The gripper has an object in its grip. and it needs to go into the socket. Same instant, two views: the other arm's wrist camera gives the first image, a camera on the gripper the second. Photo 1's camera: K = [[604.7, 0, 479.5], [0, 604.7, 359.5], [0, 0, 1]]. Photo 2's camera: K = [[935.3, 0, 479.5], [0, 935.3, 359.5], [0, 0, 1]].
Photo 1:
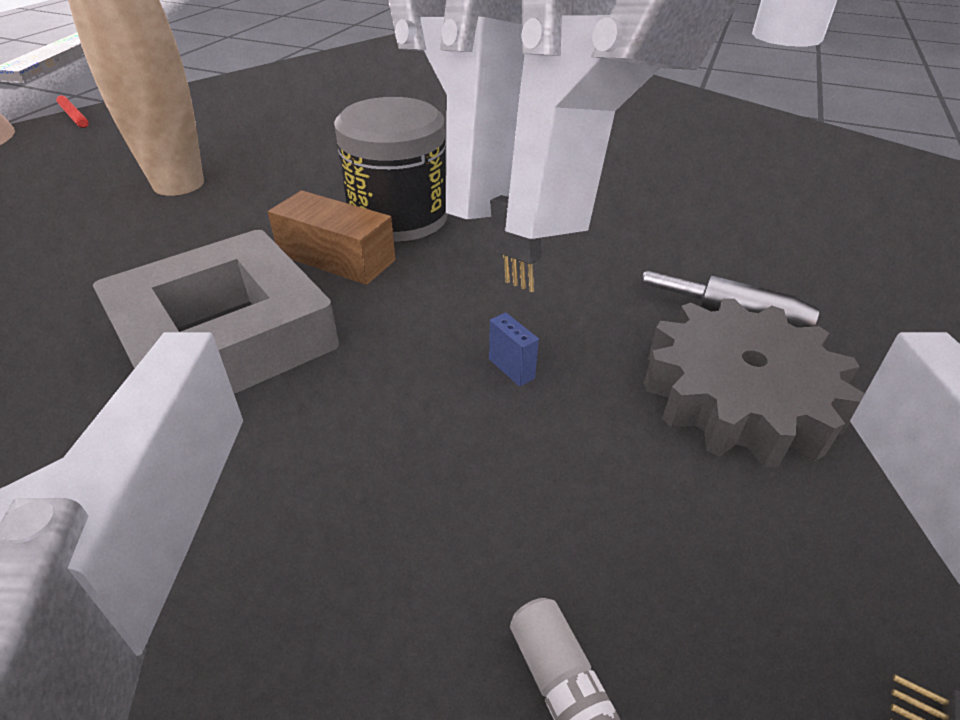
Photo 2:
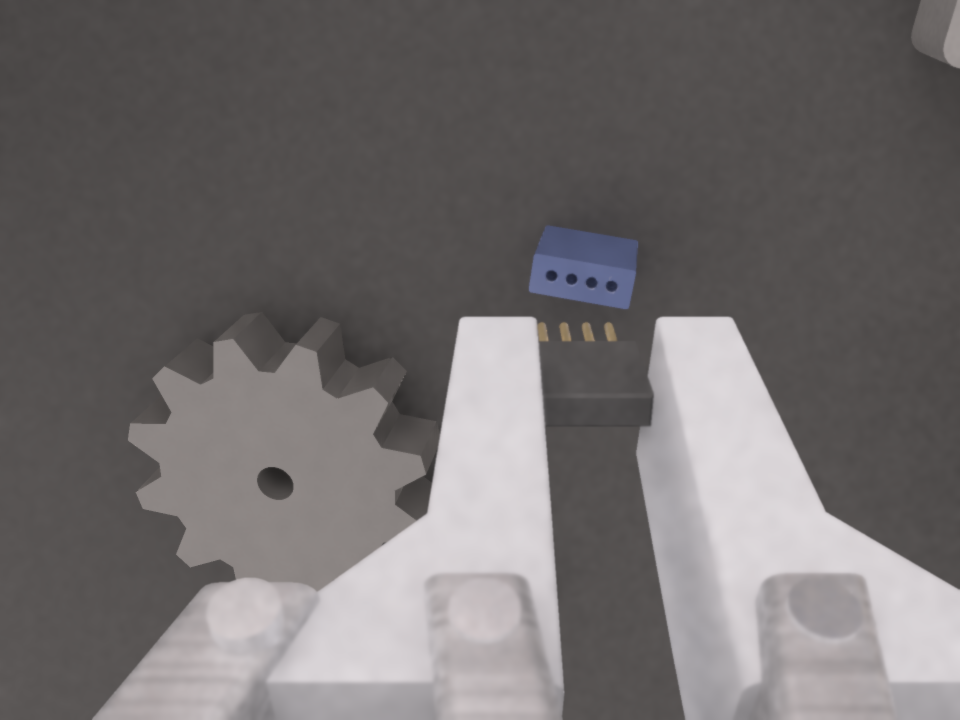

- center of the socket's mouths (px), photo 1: [514, 329]
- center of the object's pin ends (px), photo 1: [519, 286]
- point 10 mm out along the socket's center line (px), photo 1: [516, 295]
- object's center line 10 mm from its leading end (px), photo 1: [516, 246]
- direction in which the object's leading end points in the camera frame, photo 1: [0.09, 0.82, 0.56]
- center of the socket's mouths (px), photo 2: [581, 281]
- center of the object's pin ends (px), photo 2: [575, 326]
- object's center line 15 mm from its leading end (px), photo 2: [588, 386]
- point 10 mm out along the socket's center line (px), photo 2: [574, 310]
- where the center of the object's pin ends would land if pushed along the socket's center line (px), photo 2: [582, 291]
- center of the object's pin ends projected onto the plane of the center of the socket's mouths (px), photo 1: [516, 326]

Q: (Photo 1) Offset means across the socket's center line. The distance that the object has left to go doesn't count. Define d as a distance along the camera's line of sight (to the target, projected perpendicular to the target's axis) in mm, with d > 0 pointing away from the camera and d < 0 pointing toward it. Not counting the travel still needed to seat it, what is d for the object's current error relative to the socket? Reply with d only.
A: 1.1

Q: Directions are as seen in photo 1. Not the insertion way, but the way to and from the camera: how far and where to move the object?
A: 1.1 mm closer to the camera

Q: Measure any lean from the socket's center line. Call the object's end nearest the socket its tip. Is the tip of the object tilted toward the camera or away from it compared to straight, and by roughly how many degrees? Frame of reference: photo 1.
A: Toward the camera, 8°

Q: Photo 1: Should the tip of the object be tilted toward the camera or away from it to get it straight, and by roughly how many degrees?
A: Away from the camera, 8°

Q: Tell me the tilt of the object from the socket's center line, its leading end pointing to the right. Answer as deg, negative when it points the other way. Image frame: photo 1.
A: 6

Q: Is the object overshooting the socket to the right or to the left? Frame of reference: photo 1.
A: right

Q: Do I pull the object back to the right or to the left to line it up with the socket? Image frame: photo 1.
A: left

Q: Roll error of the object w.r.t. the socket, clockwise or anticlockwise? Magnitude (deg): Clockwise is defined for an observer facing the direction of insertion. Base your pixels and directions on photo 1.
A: 7 degrees anticlockwise

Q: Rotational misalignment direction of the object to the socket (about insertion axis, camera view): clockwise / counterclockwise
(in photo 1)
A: counterclockwise
